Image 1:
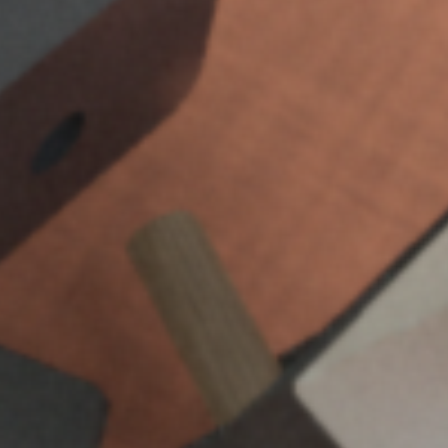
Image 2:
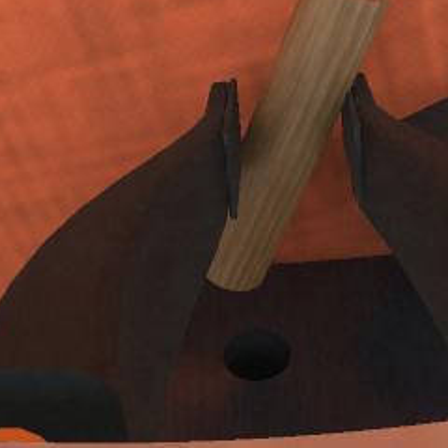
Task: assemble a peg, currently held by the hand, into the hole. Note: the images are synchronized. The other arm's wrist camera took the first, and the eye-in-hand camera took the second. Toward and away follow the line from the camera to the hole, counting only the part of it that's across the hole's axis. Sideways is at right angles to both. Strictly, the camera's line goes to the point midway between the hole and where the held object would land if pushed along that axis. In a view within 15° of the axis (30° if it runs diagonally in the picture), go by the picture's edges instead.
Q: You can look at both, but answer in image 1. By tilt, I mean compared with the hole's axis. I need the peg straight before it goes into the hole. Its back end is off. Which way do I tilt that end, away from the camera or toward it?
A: Away from the camera.
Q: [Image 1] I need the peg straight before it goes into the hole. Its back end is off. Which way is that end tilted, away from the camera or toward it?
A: Toward the camera.
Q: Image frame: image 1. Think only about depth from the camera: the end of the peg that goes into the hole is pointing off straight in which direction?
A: Away from the camera
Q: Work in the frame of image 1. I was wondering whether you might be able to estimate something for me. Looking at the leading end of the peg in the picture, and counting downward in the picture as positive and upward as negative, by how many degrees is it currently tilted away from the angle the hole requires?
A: -20°
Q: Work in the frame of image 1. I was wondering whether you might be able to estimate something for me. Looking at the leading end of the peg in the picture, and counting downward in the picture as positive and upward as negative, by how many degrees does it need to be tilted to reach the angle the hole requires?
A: +20°
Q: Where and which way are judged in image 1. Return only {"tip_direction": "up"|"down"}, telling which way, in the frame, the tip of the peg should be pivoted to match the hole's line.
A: {"tip_direction": "down"}
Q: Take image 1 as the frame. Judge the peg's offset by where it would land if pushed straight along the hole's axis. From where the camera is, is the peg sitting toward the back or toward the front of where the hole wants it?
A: back
